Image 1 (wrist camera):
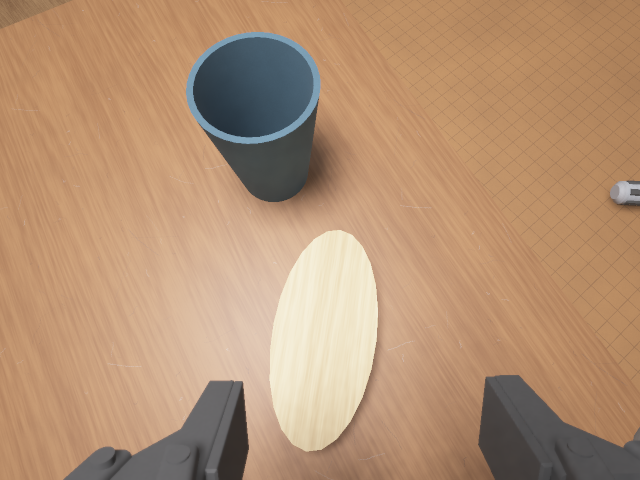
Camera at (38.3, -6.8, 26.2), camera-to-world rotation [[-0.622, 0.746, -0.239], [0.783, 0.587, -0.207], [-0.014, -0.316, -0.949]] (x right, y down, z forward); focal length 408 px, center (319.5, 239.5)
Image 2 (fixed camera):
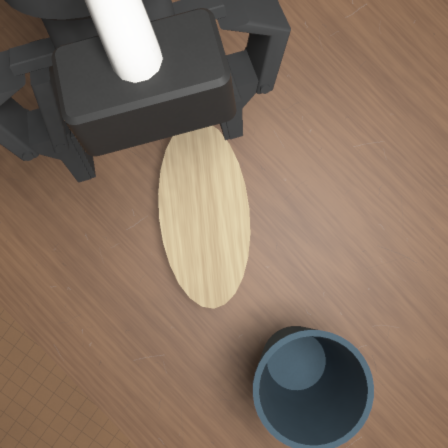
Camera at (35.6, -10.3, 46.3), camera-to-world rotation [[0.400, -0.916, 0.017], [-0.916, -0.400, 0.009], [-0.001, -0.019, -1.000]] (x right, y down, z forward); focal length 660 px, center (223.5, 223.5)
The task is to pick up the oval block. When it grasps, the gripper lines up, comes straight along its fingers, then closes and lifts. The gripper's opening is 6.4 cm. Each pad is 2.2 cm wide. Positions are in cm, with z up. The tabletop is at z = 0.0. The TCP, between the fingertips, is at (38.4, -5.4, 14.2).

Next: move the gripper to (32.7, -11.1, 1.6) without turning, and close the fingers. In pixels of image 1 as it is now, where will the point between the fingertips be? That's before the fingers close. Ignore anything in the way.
(327, 258)

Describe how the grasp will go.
It's held firmly, and lifts cleanly.

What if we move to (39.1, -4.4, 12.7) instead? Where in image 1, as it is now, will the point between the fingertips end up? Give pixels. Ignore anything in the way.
(372, 449)

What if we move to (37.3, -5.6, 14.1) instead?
(381, 373)

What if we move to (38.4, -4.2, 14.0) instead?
(397, 441)

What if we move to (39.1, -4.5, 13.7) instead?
(371, 455)
